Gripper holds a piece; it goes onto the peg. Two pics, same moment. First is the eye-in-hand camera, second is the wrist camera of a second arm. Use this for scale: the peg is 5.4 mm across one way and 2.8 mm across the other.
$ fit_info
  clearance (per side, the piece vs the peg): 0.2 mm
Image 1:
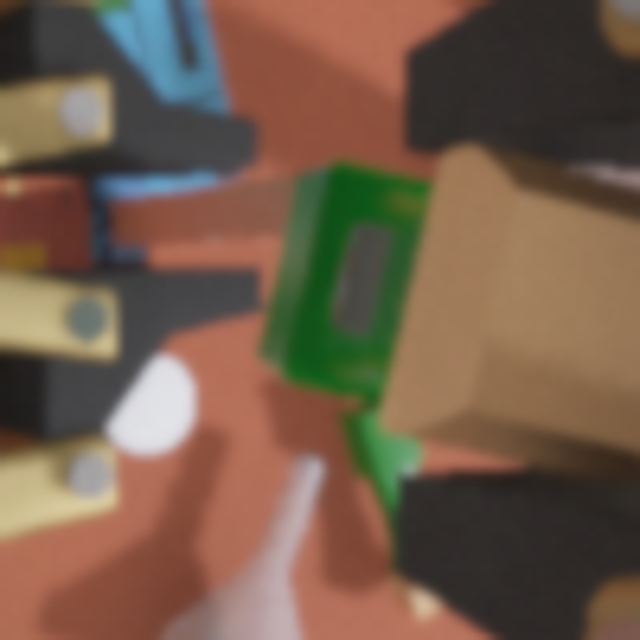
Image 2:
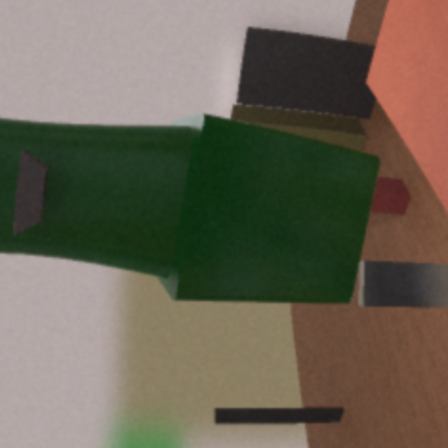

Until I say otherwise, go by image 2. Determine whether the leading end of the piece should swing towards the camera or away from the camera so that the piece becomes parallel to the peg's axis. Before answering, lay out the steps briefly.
If it were straight, the piece would be seen about 82° from end-on
It's seen about 56° from end-on
Its rear end leans 82 - 56 = 26° towards the camera, so its leading end points away from the camera
Final answer: towards
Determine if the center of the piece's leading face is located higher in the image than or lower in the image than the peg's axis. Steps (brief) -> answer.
Leading end at (333, 221), peg at (361, 283)
Gap along the axis ≈ 3.8 mm
Pushed straight on, it lands at (365, 223)
Its miss has a component of 60.5 px up in the image
Scale that way ≈ 8.45 px/mm
Offset = 60.5 / 8.45 = 7.2 mm
Final answer: higher
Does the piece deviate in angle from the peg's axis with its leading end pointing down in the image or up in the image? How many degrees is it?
down, 3 deg
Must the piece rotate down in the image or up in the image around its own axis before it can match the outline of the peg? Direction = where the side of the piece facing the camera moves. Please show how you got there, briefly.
Across its leading end, its midline runs from (320, 288) to (347, 152)
Matched to the peg, that would run from (329, 291) to (337, 154)
So it's rolled about 15° down in the image
Final answer: up
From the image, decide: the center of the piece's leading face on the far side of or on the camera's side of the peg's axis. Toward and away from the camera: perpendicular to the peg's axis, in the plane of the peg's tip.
camera's side
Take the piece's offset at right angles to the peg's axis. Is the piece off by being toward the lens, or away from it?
Toward the lens, 1.1 mm.
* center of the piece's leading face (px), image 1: (354, 284)
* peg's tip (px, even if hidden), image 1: (341, 201)
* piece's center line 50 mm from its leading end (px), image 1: (509, 310)
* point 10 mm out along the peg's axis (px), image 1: (411, 195)
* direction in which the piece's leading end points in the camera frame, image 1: [0.12, -0.05, 0.99]
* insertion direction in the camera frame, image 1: [-0.34, -0.01, 0.94]
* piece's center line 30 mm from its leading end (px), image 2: (58, 189)
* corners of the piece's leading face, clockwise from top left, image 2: (317, 150), (384, 155), (352, 306), (293, 274)
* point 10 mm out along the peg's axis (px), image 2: (277, 281)
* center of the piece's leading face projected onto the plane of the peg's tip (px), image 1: (328, 285)
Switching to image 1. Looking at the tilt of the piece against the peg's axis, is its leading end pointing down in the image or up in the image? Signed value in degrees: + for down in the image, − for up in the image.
0
